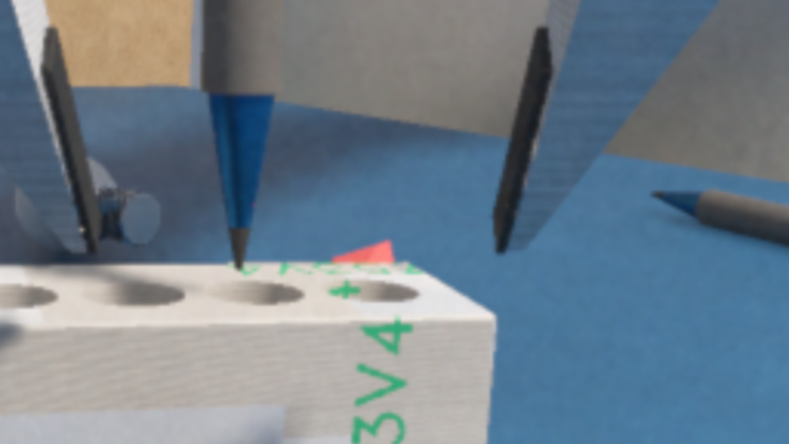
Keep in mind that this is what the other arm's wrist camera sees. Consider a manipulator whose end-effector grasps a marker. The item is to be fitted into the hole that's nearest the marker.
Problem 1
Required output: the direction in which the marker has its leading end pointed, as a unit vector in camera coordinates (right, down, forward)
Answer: [-0.02, 0.98, 0.18]

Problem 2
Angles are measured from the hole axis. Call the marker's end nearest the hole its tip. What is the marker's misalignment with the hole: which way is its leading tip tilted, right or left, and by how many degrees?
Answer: Right, 2 degrees

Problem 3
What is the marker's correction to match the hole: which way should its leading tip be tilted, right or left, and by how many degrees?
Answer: Left, 2 degrees

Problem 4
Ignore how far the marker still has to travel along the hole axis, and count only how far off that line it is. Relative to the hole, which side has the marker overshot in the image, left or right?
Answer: Left

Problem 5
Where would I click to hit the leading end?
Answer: (238, 269)

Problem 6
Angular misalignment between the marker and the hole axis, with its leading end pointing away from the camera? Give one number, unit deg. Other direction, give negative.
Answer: -1

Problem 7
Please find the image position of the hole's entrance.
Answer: (254, 292)

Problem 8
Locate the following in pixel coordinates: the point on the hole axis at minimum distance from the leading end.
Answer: (256, 265)

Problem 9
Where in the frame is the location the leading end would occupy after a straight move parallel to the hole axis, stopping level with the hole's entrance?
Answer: (237, 296)

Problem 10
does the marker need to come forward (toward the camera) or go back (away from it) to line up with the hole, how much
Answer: back, 4 mm

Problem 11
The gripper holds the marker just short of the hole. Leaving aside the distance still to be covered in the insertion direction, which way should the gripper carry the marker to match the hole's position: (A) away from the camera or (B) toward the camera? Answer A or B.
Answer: A

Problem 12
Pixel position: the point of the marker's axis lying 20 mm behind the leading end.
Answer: (240, 146)
